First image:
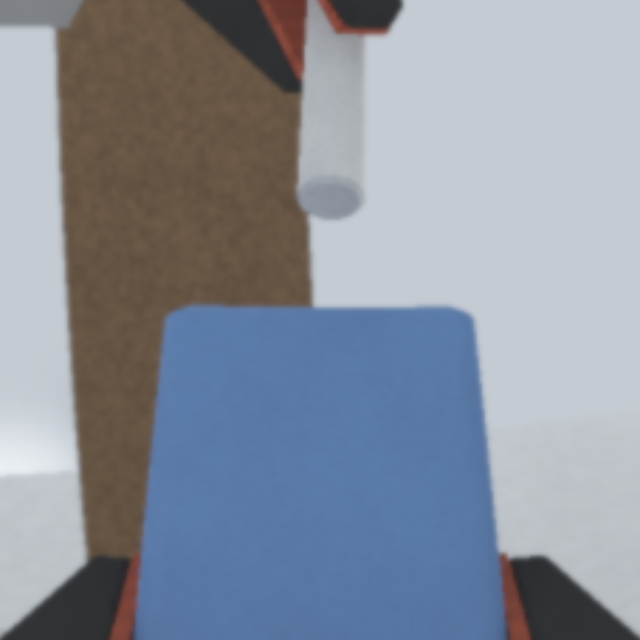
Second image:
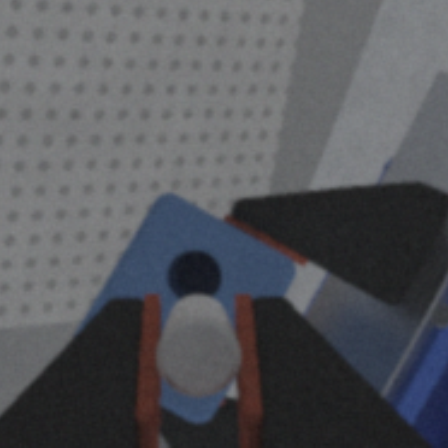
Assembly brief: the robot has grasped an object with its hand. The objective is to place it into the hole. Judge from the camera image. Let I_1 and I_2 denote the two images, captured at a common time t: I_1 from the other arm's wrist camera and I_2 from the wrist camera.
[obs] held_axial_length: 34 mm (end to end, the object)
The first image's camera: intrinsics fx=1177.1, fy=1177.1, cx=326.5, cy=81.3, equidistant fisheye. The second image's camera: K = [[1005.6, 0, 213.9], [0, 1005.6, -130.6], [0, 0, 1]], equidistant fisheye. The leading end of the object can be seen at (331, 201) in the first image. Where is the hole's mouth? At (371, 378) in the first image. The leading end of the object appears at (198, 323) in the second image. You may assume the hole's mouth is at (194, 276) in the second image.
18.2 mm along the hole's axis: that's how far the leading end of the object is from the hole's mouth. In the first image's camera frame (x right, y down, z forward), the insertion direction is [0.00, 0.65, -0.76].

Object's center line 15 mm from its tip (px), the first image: (333, 94)
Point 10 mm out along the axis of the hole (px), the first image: (368, 291)
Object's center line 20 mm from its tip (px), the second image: (198, 340)
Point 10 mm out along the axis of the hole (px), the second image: (190, 279)
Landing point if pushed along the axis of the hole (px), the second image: (205, 312)
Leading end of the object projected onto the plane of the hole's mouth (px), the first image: (332, 354)
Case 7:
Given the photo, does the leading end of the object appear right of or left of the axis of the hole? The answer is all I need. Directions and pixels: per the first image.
Left
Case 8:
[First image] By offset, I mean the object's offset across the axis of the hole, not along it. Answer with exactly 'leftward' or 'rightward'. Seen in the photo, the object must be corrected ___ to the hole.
rightward
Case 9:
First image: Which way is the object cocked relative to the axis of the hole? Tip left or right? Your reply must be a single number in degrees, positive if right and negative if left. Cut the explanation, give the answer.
-1
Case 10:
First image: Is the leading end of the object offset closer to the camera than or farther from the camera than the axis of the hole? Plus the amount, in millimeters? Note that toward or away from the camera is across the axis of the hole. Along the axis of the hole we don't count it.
4 mm closer
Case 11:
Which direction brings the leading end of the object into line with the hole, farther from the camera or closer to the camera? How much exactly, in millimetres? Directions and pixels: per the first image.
4 mm farther
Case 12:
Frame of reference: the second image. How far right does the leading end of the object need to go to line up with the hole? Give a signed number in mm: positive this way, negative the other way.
-1
